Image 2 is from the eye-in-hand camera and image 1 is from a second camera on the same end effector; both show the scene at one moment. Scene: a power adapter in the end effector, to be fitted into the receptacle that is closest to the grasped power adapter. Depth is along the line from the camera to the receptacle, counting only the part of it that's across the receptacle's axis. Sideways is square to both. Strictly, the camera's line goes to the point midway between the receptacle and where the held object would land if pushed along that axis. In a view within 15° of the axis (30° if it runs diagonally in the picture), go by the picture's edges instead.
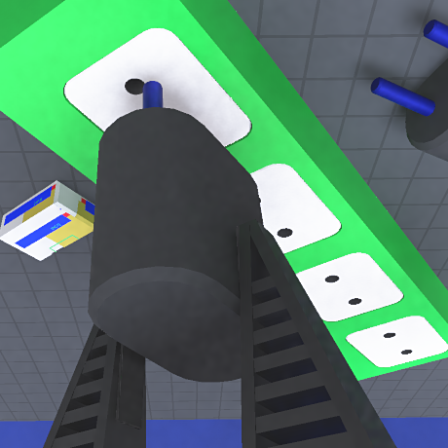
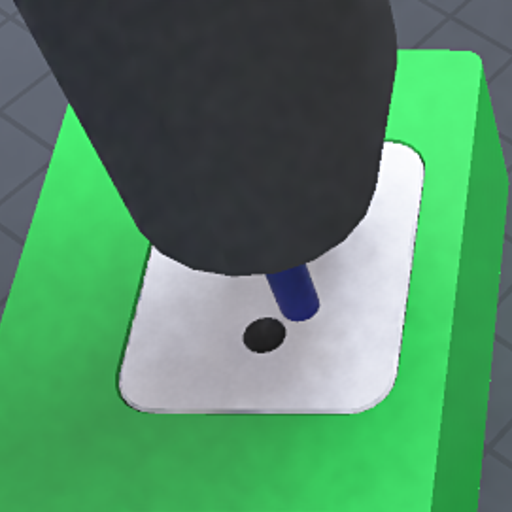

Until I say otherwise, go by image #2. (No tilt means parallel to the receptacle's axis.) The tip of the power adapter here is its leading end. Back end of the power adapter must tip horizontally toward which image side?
Left

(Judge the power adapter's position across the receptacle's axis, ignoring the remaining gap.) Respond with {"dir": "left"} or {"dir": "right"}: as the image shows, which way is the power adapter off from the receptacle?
{"dir": "right"}

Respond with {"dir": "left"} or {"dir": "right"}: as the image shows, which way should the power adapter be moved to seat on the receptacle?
{"dir": "left"}
